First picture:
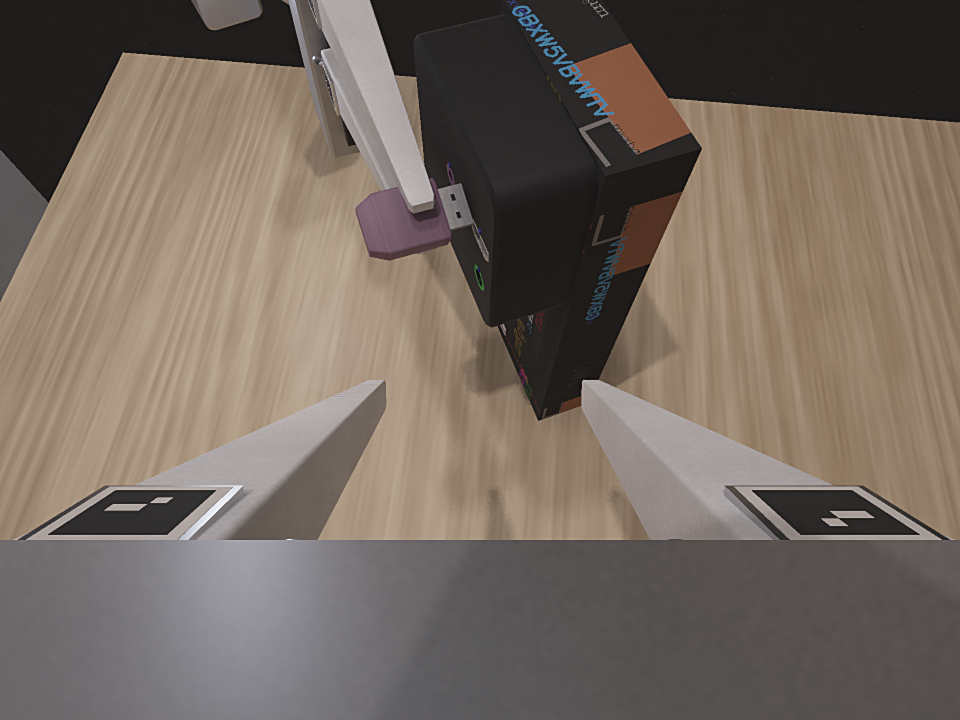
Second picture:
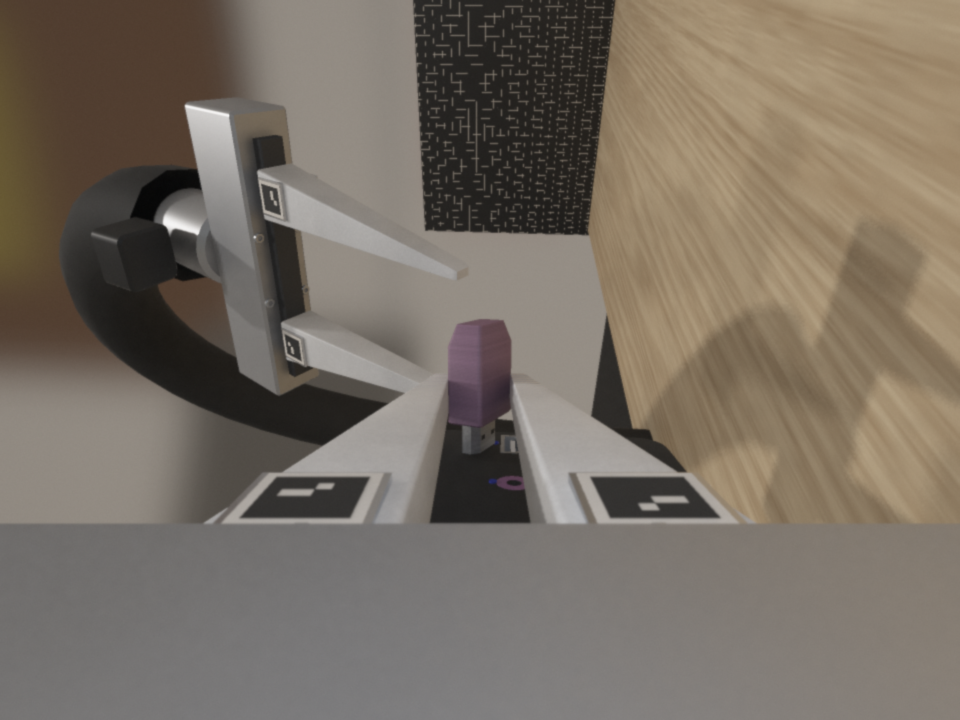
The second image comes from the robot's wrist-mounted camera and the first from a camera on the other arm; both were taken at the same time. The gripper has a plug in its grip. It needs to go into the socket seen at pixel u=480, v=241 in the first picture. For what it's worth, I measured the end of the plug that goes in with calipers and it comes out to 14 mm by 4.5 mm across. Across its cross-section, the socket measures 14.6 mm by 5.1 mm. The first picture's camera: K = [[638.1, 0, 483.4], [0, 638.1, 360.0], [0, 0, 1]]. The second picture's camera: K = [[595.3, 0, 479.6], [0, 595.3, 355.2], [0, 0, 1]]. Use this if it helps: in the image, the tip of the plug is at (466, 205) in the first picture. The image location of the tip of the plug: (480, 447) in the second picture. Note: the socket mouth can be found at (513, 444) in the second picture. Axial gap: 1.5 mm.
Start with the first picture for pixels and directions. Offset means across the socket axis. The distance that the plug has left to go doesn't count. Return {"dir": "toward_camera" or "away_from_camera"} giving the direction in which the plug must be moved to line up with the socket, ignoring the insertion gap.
{"dir": "away_from_camera"}

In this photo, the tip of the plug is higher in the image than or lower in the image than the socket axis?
higher

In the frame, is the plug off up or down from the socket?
up

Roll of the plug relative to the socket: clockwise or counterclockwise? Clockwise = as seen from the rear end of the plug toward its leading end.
clockwise

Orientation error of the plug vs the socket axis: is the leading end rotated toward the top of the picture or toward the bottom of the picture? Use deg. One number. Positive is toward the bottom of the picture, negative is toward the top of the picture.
1
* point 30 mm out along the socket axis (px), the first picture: (396, 265)
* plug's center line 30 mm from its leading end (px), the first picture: (381, 227)
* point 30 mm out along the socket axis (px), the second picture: (516, 345)
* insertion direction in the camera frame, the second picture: [-0.03, 0.98, 0.17]
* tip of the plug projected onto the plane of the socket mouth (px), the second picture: (480, 452)
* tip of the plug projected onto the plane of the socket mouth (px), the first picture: (471, 203)
